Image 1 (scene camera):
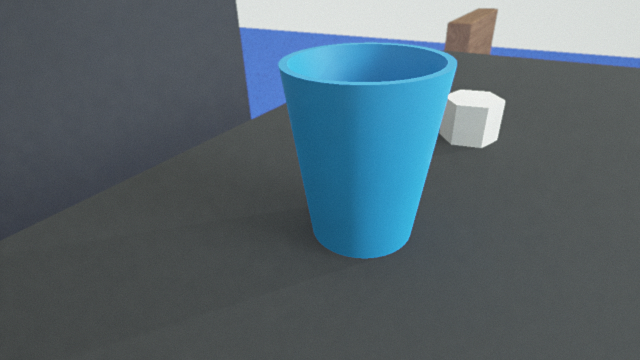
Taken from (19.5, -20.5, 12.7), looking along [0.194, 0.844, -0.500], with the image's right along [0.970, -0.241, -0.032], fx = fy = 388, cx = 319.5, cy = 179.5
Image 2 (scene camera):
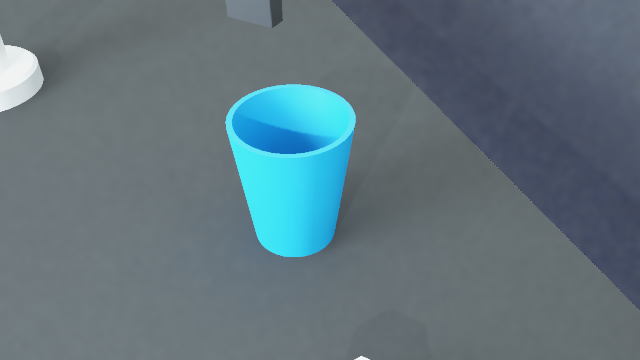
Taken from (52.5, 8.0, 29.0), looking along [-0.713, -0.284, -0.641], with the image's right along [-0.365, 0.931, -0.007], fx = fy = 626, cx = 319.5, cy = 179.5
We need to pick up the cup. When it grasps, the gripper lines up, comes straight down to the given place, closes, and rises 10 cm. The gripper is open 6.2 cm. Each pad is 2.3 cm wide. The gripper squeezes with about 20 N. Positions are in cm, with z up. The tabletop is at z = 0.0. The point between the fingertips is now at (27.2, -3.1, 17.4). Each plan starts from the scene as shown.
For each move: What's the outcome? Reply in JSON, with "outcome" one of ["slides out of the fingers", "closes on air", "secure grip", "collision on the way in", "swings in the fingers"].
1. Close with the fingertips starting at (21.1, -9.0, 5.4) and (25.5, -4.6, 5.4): {"outcome": "secure grip"}
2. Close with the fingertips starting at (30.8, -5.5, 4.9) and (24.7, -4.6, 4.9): {"outcome": "secure grip"}
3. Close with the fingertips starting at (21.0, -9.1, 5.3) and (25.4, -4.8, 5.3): {"outcome": "secure grip"}
